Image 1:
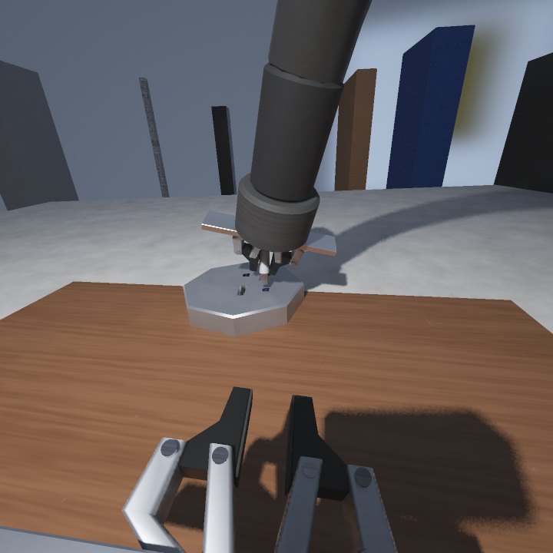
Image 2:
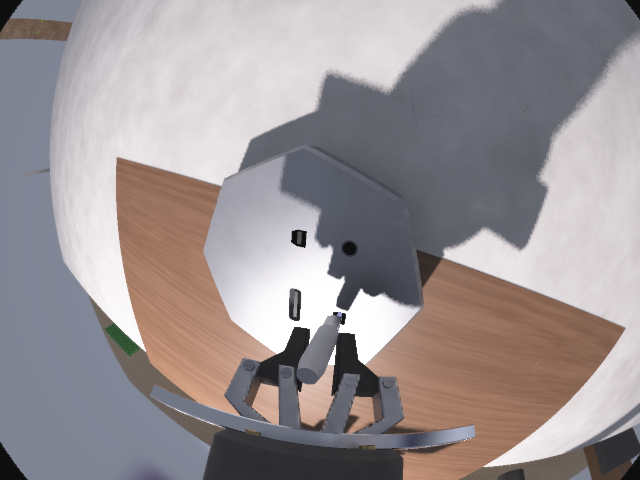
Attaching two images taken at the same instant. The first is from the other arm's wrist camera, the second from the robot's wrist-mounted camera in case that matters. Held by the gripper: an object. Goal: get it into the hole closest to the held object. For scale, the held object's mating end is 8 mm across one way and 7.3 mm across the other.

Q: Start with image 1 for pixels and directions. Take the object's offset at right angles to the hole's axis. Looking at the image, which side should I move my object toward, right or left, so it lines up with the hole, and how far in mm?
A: Right, 1 mm
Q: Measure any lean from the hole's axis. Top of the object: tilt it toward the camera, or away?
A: Toward
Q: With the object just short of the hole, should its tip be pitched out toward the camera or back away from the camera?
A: Back away from the camera
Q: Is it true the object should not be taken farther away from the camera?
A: Yes
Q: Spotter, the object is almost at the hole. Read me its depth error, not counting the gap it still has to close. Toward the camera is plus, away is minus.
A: -2 mm
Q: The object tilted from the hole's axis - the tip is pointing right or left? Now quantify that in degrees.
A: Left, 3°
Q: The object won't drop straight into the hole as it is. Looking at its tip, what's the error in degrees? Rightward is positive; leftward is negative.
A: -3°
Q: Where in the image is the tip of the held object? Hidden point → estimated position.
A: (264, 283)
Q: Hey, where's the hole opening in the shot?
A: (265, 289)
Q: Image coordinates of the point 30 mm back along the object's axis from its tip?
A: (264, 255)
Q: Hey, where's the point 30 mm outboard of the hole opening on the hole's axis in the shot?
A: (264, 263)
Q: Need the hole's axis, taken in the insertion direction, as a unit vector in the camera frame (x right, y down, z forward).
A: [0.04, 0.91, 0.42]
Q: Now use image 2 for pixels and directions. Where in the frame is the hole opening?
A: (338, 317)
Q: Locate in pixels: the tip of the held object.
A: (333, 321)
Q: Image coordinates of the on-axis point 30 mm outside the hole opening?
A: (320, 355)
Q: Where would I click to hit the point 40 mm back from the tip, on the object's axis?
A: (309, 371)
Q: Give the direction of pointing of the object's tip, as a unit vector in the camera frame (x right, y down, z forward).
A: [0.26, -0.16, 0.95]
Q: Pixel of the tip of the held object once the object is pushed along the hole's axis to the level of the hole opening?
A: (337, 314)
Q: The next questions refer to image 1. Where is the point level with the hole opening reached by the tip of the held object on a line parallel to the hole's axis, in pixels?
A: (264, 289)
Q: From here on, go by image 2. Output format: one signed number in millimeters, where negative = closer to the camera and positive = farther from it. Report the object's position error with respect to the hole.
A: -2
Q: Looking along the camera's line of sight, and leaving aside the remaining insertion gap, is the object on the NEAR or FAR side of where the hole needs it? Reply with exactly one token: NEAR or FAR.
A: NEAR
